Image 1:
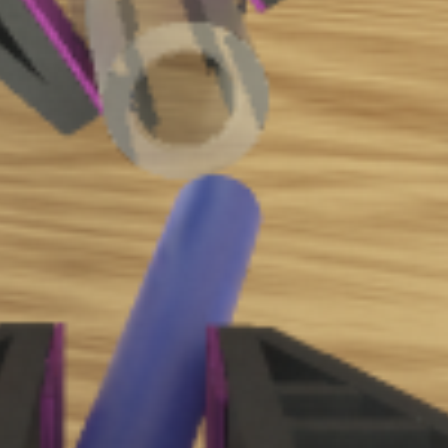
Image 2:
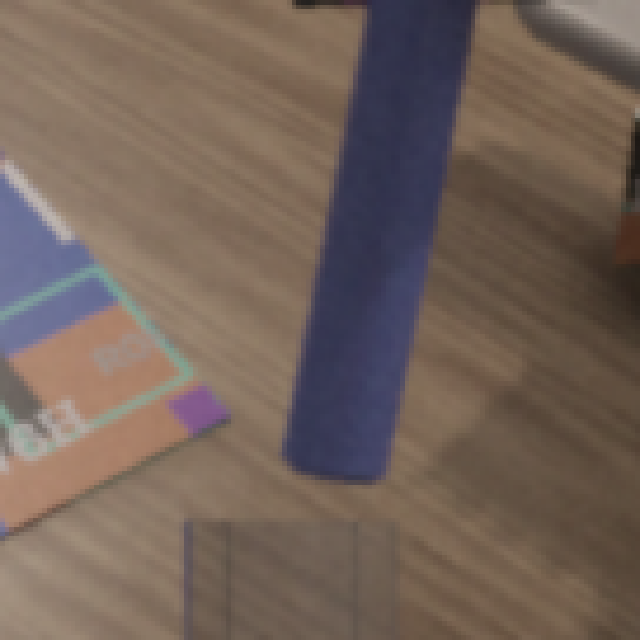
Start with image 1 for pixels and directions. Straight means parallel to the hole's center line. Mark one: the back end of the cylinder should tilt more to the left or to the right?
right
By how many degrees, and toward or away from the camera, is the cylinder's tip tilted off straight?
5 degrees, away from the camera.
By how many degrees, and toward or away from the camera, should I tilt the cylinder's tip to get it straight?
5 degrees, toward the camera.
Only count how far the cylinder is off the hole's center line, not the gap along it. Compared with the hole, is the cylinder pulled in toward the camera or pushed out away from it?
Pushed out
